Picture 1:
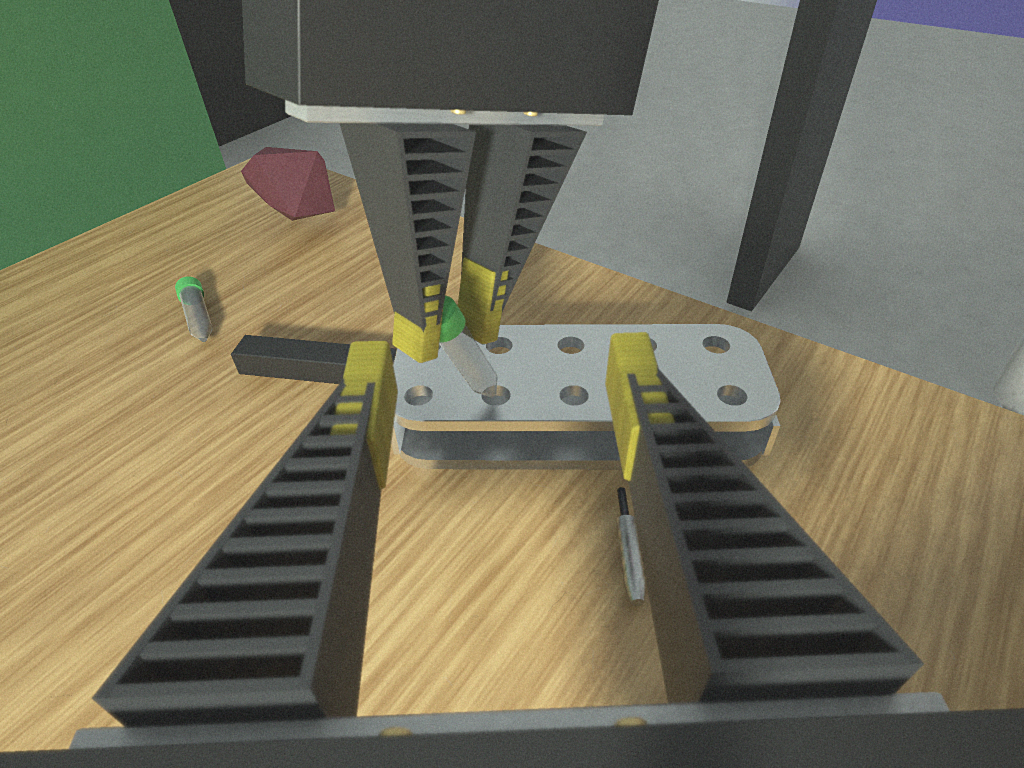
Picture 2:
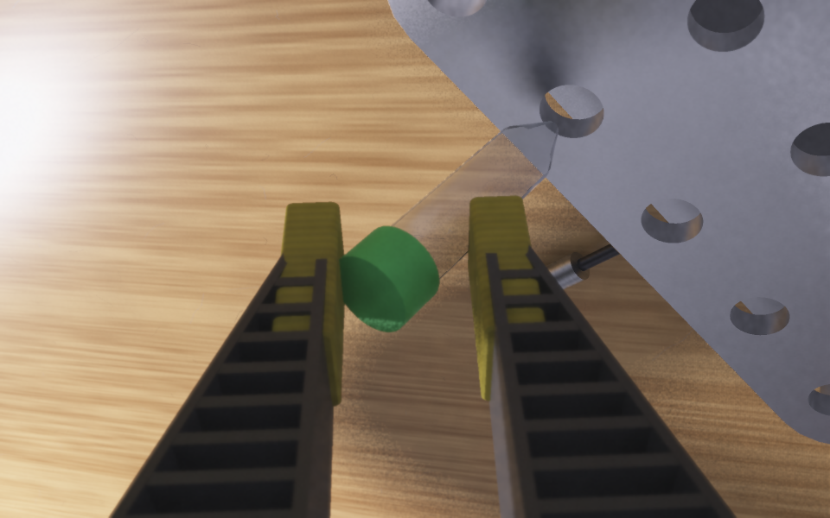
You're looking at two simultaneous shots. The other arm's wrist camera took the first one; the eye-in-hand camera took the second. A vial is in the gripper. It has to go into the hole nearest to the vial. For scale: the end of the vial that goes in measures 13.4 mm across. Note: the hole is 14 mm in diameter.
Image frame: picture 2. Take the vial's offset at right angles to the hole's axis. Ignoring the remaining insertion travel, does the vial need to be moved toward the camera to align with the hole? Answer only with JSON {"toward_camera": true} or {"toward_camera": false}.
{"toward_camera": true}

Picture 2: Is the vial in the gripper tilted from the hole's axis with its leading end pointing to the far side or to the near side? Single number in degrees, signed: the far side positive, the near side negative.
1

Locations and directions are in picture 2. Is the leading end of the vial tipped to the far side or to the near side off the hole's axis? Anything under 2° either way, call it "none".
none

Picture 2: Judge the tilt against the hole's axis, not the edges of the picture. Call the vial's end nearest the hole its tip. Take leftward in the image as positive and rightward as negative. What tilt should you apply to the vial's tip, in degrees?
21°

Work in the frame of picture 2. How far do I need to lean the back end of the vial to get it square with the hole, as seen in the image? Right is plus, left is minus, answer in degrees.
21°

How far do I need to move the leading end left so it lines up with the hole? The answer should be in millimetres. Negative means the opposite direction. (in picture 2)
-3.2

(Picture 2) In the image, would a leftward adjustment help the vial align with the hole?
No

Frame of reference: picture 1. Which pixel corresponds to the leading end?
(493, 394)

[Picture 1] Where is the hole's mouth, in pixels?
(496, 395)

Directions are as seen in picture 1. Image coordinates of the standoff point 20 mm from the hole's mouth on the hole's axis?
(494, 364)

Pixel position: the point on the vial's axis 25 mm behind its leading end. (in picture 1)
(473, 365)

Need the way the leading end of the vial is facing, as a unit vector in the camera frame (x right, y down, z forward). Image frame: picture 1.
[0.33, 0.53, 0.78]

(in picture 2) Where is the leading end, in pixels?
(551, 128)

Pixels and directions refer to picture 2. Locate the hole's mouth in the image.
(571, 112)

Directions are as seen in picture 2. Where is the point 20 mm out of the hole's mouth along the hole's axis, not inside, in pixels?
(557, 169)

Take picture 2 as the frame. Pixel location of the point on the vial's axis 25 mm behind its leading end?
(489, 185)

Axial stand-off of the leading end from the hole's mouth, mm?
4.2 mm

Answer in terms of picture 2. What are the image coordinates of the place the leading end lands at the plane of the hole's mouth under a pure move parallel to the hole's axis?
(554, 116)

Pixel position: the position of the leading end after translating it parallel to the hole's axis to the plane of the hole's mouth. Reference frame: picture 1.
(493, 400)
